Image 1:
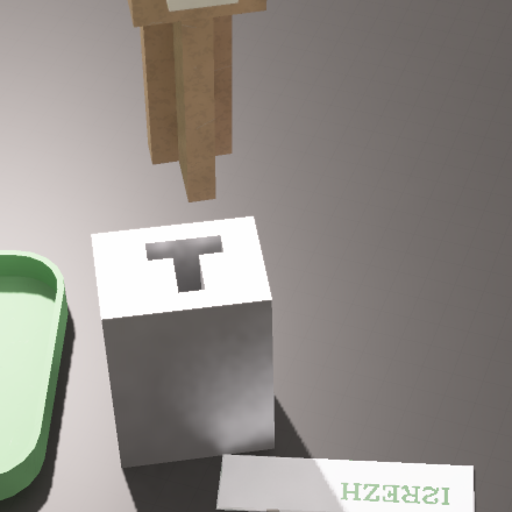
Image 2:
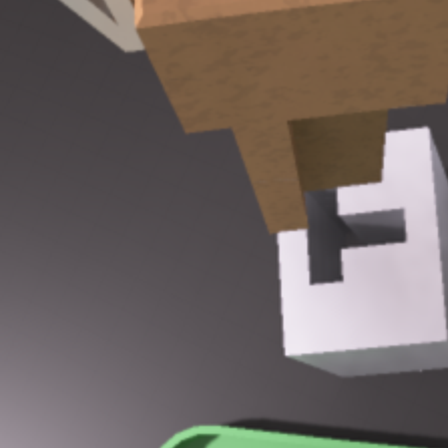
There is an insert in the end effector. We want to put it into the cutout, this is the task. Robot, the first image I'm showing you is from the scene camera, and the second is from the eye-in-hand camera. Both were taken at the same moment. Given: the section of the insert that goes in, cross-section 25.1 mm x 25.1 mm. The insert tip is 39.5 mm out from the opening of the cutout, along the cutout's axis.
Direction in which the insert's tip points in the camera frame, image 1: [-0.04, 0.52, 0.85]
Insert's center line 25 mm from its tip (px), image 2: (317, 132)
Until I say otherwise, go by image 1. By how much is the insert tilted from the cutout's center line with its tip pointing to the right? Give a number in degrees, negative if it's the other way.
-1
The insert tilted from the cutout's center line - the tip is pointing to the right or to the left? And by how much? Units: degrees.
Left, 1 degree
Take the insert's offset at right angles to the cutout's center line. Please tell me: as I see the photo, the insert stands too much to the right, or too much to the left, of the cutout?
Too much to the right
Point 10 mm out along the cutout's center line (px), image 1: (185, 242)
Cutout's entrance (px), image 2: (355, 230)
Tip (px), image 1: (194, 169)
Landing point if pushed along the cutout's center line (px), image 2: (355, 213)
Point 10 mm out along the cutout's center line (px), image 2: (348, 221)
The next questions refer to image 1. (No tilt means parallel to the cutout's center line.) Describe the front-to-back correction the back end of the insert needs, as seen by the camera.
Leaning away from the camera
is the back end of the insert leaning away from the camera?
no
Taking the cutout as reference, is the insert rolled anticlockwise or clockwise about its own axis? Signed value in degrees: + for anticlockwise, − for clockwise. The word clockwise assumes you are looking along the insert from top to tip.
+3
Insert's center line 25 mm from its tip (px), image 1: (193, 114)
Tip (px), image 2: (321, 170)
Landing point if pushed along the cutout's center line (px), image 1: (201, 263)
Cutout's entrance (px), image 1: (187, 264)
